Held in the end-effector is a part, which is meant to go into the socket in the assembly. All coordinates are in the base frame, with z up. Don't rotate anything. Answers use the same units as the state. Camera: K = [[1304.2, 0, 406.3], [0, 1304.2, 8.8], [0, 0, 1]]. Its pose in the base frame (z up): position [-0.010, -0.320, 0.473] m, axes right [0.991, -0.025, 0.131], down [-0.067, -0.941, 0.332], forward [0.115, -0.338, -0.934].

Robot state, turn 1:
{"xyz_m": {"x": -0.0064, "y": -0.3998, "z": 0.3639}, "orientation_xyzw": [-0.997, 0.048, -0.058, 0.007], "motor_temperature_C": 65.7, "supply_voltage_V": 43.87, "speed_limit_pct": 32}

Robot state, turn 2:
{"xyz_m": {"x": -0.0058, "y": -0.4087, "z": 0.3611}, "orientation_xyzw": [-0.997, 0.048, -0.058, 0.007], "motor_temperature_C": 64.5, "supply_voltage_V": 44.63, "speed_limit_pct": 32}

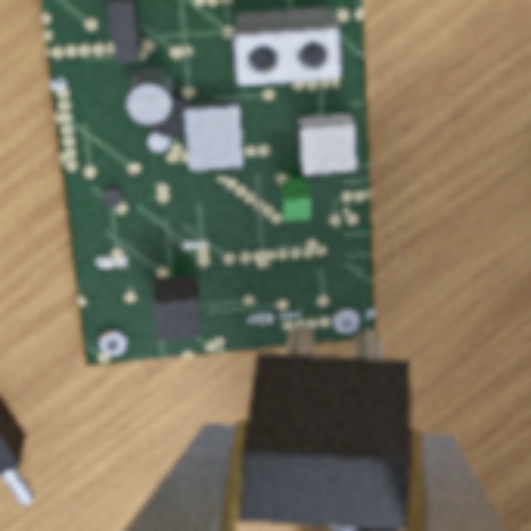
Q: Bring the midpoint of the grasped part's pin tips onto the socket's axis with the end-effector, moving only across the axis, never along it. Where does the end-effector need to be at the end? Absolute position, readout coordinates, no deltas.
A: {"x": -0.0078, "y": -0.3973, "z": 0.3611}
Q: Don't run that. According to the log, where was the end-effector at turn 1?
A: {"x": -0.0064, "y": -0.3998, "z": 0.3639}
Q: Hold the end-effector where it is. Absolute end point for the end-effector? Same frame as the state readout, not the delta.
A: {"x": -0.0058, "y": -0.4087, "z": 0.3611}
